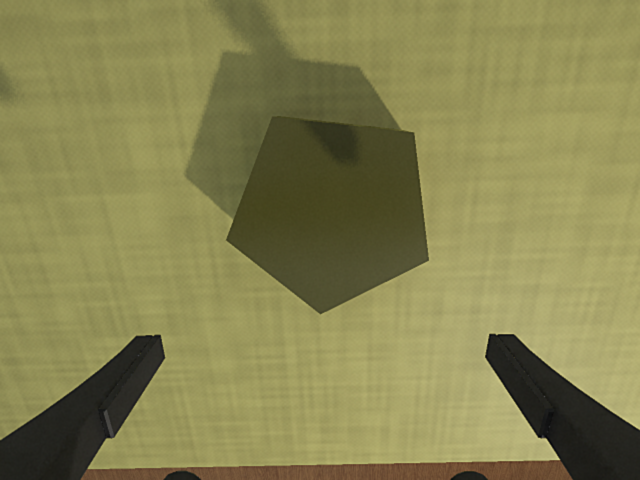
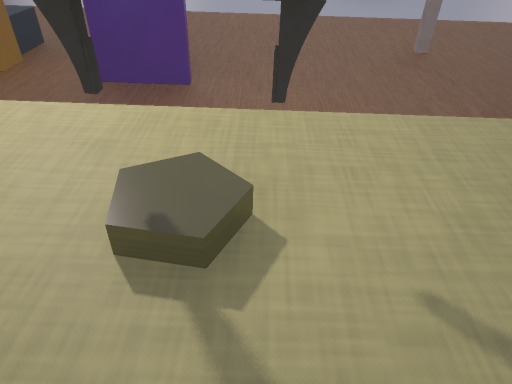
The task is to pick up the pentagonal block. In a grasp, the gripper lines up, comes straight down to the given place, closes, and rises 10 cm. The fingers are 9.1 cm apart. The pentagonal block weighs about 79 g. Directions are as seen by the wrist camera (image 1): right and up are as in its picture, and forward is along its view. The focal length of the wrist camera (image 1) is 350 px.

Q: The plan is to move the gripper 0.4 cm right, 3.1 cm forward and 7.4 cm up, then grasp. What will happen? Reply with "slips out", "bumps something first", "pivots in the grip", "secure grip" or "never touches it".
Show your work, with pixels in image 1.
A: Open fingertips: [211, 120] and [456, 118]
Their height above the table: 1.0 cm
Way in: clear.
The fingers overlap it by 1.1 cm from their tips.
They meet a corner or a slope.
That's too steep for friction to hold.
Answer: slips out
